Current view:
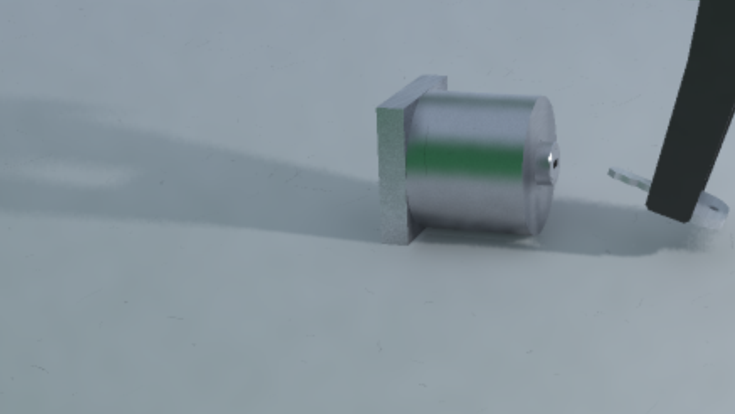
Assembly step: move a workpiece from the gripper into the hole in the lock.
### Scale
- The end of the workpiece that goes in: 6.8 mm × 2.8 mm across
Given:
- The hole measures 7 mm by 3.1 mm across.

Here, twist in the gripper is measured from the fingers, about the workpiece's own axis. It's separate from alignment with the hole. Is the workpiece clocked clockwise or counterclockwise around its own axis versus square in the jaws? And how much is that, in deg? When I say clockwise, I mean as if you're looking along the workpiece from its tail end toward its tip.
Unclear from this view: probably between 21 deg clockwise and 25 deg counterclockwise. I'd look again from closer, or from another side.

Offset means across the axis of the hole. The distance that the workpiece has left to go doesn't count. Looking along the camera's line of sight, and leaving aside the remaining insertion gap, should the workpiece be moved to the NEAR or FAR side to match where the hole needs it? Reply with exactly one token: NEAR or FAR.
FAR

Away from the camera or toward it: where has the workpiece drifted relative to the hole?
Toward it

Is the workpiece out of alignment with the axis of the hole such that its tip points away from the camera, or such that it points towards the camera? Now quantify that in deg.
Towards, 6 deg

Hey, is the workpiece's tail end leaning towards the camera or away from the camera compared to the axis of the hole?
Away

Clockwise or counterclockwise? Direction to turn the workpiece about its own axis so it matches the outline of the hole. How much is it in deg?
Unclear from this view: probably between 38 deg clockwise and 8 deg counterclockwise. I'd look again from closer, or from another side.

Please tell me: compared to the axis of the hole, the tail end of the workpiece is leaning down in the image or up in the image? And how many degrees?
Down, 19 deg

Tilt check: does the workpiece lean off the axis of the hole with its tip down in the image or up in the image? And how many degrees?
Up, 19 deg

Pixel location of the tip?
(609, 170)

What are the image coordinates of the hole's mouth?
(555, 164)

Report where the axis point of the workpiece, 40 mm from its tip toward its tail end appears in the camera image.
(705, 209)

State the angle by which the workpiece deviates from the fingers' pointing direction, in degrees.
92 deg

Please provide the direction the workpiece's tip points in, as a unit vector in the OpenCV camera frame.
[-0.90, -0.37, 0.21]

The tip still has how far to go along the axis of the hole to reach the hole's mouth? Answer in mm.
24.0 mm

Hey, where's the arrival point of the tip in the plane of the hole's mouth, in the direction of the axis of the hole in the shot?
(549, 166)

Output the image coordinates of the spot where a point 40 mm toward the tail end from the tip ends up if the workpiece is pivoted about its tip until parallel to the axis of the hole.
(711, 177)
